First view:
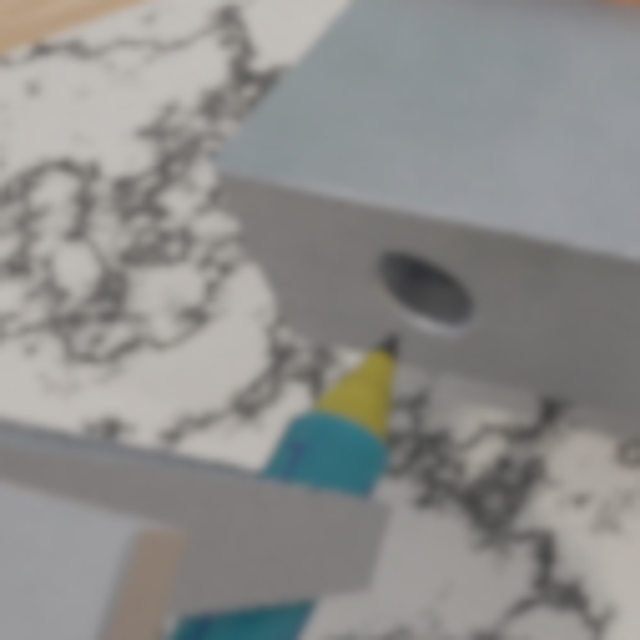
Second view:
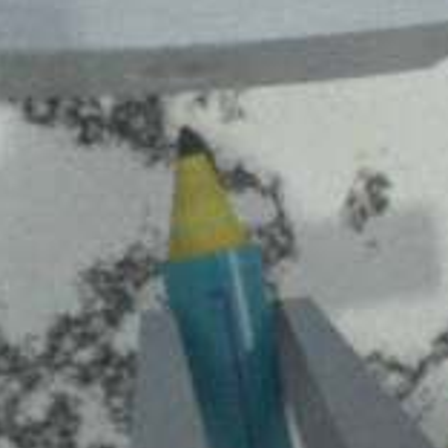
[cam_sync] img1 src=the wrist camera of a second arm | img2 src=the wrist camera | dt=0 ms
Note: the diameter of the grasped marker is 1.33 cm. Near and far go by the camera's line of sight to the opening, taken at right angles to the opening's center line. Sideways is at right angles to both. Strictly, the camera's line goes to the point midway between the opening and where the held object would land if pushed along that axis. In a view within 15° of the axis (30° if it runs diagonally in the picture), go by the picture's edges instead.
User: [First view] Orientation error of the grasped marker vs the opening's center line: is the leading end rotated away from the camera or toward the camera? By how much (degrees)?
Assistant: away, 4°

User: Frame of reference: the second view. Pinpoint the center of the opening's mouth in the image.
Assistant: (182, 73)

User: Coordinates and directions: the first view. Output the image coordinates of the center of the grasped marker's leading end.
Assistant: (395, 336)

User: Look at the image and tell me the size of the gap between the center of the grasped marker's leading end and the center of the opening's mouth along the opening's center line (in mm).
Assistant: 7.5 mm

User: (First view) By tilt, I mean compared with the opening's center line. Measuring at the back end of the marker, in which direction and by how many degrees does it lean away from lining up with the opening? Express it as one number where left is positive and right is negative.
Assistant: -6°

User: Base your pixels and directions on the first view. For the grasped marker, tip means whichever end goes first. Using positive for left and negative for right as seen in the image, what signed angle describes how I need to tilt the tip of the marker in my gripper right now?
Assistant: -6°

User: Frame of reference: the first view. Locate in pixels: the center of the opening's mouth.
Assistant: (423, 293)

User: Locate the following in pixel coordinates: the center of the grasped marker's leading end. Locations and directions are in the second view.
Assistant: (184, 126)

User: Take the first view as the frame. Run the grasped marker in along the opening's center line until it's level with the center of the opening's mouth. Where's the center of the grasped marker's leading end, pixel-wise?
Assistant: (424, 295)

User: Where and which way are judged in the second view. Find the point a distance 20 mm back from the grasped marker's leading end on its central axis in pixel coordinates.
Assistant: (210, 265)

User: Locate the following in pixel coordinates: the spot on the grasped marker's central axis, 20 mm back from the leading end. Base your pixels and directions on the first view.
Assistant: (331, 456)

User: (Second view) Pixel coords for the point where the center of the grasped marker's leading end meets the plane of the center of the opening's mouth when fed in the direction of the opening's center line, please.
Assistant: (181, 73)

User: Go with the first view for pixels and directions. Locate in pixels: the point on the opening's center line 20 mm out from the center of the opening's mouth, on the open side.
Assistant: (343, 406)

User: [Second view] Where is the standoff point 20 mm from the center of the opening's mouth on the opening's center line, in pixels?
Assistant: (189, 215)
